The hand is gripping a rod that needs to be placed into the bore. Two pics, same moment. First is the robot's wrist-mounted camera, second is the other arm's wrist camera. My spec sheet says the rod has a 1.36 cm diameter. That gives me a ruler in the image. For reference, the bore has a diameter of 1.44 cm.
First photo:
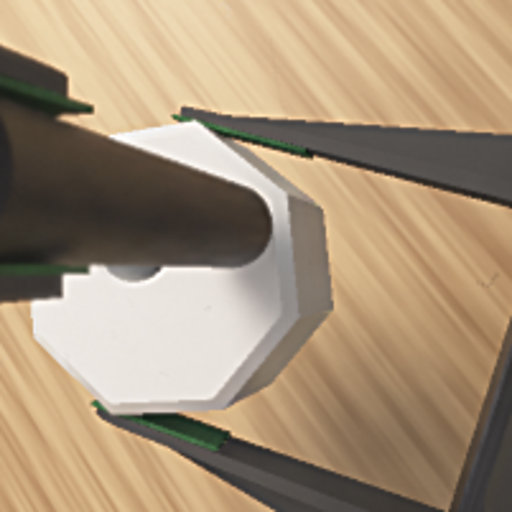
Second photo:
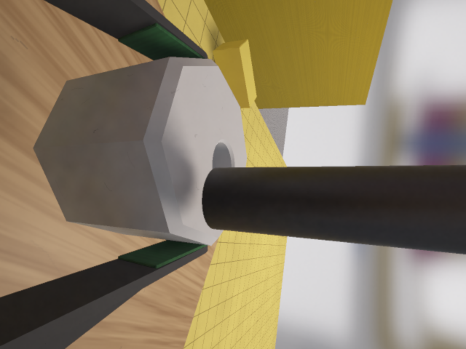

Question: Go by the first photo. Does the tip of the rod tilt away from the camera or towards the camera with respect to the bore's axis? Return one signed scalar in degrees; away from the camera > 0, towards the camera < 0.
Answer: 0

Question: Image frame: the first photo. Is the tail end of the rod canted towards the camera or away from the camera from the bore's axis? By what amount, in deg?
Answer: 0°

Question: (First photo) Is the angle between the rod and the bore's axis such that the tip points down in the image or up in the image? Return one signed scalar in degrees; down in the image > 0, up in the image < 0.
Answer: 0

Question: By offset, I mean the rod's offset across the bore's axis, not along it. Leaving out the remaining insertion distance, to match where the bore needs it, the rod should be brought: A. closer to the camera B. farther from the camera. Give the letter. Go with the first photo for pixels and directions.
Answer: B

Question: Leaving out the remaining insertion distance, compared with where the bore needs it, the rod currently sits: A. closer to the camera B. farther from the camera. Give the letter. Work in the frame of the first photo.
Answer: A

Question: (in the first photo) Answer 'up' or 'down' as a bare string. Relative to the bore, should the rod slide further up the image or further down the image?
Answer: down

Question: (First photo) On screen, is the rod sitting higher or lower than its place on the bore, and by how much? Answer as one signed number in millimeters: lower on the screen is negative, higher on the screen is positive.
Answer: +4.6 mm

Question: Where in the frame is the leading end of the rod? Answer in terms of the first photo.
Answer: [231, 225]

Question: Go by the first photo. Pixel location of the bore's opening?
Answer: [132, 241]

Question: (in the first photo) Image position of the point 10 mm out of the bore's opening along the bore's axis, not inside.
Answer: [108, 239]

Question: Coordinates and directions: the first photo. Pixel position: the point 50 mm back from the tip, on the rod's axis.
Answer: [95, 201]

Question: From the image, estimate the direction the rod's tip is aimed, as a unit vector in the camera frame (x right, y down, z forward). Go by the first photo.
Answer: [0.37, 0.03, 0.93]

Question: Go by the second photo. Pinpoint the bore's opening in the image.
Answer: [224, 166]

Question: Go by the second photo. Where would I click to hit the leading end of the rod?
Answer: [217, 198]

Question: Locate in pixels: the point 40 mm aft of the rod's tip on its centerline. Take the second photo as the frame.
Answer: [446, 208]

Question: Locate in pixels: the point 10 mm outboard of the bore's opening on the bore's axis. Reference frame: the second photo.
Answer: [256, 165]

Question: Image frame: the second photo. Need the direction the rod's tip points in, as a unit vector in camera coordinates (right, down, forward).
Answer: [-0.92, 0.00, 0.39]

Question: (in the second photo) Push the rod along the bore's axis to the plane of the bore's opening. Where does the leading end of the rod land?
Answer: [191, 197]

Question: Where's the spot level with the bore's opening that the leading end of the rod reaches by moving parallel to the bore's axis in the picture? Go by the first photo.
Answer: [242, 227]
